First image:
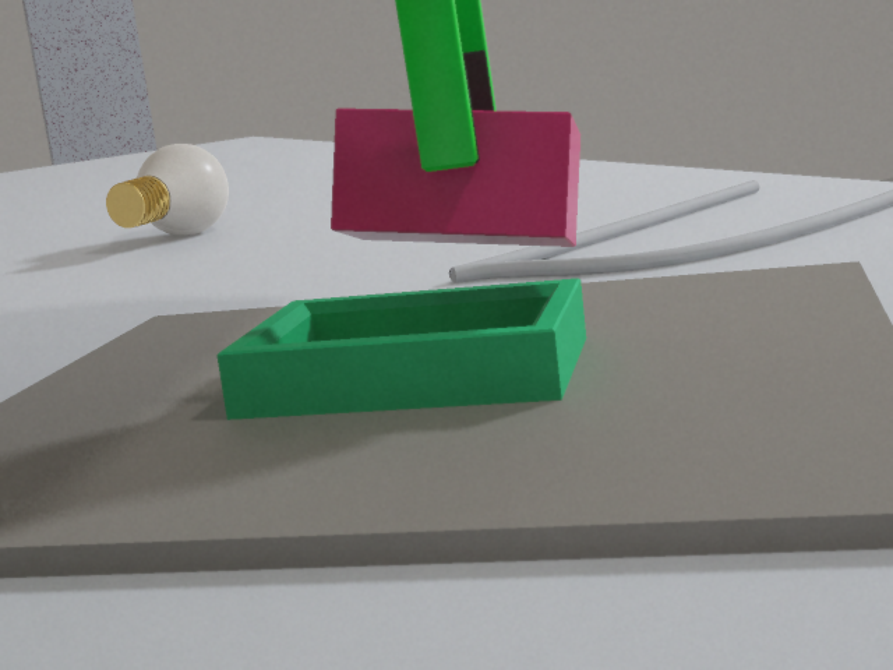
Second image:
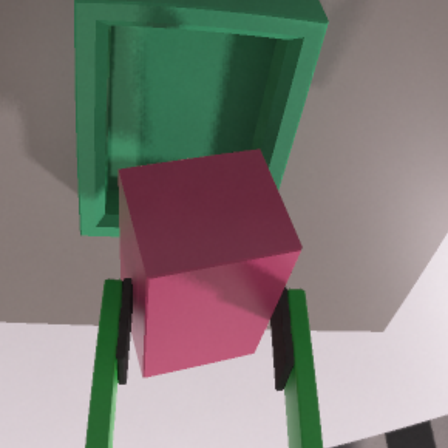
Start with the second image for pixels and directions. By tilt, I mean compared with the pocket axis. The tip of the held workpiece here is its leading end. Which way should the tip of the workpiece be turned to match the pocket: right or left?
Right
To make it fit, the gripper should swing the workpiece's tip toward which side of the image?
Right
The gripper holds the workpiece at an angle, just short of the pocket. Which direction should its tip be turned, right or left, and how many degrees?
Right, 13 degrees
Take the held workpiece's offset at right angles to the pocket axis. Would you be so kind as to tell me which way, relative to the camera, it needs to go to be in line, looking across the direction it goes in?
Toward the camera
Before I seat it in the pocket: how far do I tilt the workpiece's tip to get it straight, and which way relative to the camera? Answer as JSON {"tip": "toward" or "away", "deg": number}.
{"tip": "away", "deg": 8}
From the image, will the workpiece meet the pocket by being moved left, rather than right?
No
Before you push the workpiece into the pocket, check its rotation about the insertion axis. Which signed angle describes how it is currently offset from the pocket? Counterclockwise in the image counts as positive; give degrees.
+2°
